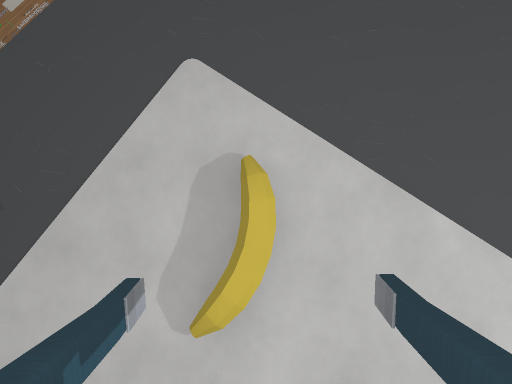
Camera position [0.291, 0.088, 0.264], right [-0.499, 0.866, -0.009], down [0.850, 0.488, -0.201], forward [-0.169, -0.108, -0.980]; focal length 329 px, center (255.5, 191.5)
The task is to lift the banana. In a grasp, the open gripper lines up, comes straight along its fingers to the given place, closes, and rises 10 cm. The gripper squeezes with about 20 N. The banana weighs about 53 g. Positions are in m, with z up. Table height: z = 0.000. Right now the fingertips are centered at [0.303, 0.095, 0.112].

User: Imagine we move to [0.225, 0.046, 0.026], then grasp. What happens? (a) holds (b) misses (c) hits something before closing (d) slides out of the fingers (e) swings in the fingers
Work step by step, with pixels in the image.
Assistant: Open fingertips: [187, 154] and [321, 152]
Their height above the table: 0.026 m
Way in: clear.
Between the pads: nothing. They close 0.010 m to the side of it.
Answer: b
